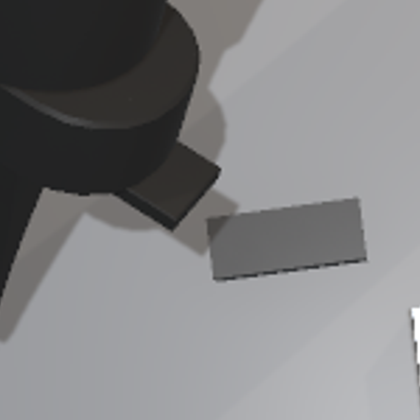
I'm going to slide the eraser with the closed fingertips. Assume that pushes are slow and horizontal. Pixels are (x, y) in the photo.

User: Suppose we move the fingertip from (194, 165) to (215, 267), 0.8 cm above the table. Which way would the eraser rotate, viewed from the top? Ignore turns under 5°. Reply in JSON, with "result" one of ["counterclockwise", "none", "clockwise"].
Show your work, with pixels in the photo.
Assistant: In the photo, it goes mostly down.
The center of mass is at (287, 239).
The push's line passes left of the center of mass.
Pushing down, left of the center of mass, turns it counterclockwise.
Answer: {"result": "counterclockwise"}
